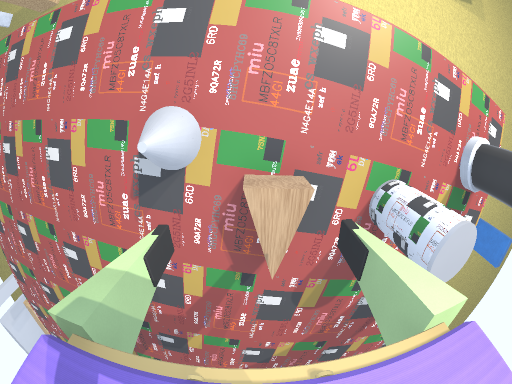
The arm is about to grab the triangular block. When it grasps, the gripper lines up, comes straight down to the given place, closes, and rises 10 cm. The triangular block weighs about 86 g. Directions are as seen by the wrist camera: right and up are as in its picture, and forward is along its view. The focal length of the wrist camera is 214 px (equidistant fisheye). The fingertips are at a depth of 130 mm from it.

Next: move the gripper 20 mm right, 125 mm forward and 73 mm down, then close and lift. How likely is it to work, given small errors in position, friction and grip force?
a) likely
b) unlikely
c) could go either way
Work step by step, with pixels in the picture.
Open fingertips: (229, 273) and (313, 269)
Their height above the table: 11 mm
Way in: clear.
Between the pads: nothing. They close 11 mm to the side of it.
Answer: b

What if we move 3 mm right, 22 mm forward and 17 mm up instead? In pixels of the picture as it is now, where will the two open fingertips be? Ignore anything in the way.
(185, 209) and (332, 205)

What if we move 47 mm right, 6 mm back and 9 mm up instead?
(244, 228) and (402, 217)

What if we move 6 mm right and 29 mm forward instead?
(193, 231) and (332, 226)
